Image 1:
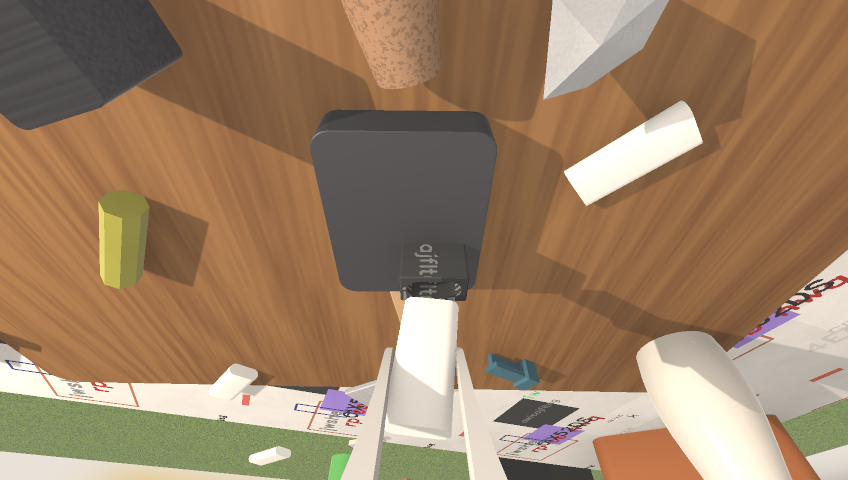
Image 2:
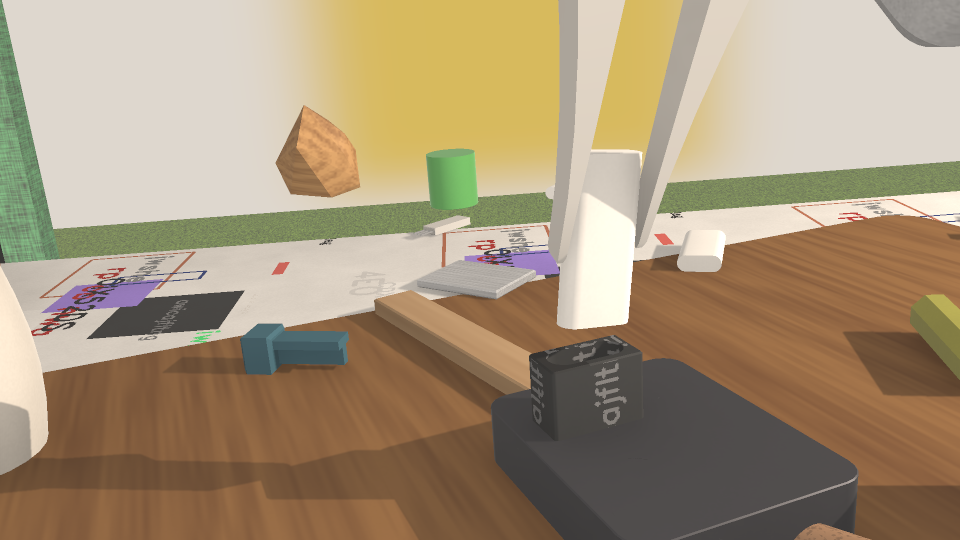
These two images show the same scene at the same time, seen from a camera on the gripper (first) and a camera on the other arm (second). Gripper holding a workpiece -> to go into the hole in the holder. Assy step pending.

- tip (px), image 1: (431, 305)
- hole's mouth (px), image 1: (433, 290)
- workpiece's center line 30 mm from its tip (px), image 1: (419, 400)
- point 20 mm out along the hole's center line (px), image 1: (435, 343)
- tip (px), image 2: (592, 322)
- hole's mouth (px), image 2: (585, 352)
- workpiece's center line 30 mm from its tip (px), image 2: (602, 187)
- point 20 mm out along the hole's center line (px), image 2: (582, 267)
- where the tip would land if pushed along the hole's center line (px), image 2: (593, 354)
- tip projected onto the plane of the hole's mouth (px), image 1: (431, 286)

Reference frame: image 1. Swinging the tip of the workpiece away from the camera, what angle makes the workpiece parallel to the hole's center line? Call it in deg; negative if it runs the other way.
0

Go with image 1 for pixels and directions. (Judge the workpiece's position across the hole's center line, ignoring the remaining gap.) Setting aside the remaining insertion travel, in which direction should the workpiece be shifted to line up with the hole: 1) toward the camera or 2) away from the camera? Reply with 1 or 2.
2

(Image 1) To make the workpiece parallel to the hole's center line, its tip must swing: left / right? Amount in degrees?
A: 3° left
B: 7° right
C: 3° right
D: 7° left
D

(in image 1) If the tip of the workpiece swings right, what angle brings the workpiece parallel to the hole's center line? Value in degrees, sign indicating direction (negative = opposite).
-7

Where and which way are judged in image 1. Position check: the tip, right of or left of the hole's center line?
left

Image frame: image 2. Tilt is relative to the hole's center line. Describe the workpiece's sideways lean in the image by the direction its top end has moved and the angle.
Right, 6°
